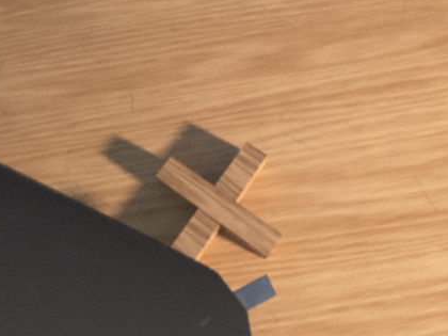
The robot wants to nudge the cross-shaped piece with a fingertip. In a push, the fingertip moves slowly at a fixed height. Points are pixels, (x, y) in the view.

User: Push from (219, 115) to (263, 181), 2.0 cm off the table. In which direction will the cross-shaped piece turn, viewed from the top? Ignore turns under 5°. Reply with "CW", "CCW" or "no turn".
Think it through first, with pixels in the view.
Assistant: In the view, it goes mostly down.
The center of mass is at (217, 207).
The push's line passes right of the center of mass.
Pushing down, right of the center of mass, turns it clockwise.
Answer: CW
